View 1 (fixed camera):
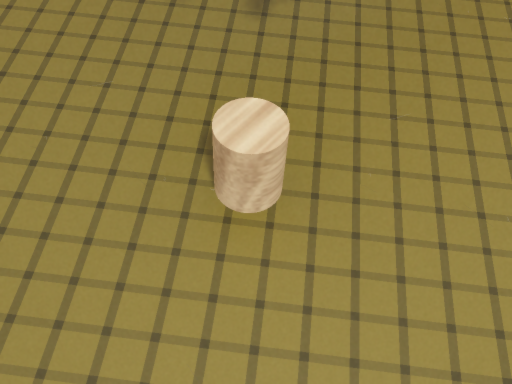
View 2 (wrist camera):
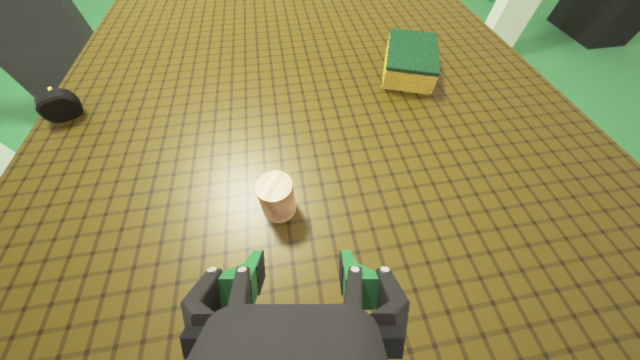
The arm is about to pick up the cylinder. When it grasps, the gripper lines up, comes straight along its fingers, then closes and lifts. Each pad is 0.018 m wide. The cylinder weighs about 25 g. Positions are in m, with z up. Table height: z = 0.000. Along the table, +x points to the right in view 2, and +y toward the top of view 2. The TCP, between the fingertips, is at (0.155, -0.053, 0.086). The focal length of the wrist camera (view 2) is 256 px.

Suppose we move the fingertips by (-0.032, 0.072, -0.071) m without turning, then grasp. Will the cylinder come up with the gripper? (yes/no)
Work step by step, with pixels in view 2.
Open fingertips: (253, 211) and (298, 211)
Their height above the table: 0.014 m
Way in: clear.
The fingers overlap it by 0.015 m from their tips.
Width at the pads: 0.031 m
Once gripped, the pads press on it about 20° from head-on.
Weight: about 25 g
Center of mass: (277, 197)
The pads can hold that.
Answer: yes

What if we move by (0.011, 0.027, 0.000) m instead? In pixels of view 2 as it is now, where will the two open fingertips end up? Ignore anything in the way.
(286, 222) and (354, 222)

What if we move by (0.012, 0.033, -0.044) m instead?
(293, 238) and (348, 238)
